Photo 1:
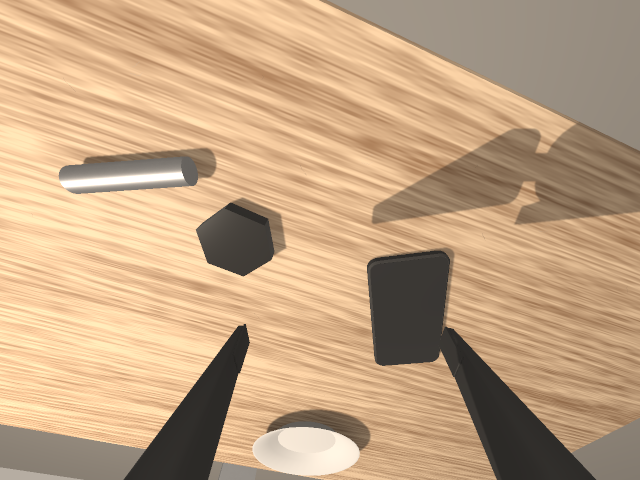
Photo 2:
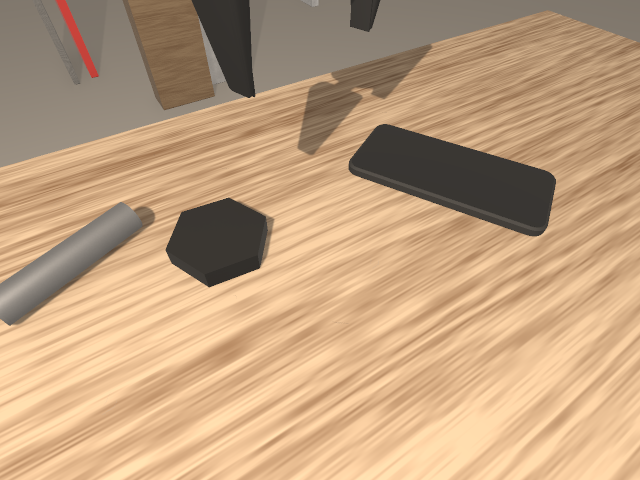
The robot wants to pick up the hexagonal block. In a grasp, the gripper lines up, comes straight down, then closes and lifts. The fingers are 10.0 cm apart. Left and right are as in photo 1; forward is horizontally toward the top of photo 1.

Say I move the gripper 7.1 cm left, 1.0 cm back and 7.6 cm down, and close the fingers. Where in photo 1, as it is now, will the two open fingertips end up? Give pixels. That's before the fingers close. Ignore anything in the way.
(188, 263) and (310, 264)

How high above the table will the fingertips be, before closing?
1.5 cm

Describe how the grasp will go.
The fingers miss it, and close on air.

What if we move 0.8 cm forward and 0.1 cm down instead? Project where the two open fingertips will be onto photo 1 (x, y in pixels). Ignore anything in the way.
(246, 321) and (444, 323)

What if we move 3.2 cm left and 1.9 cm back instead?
(197, 355) and (375, 358)

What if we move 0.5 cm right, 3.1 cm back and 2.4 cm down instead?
(272, 335) and (422, 337)

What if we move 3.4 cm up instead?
(224, 403) and (477, 408)
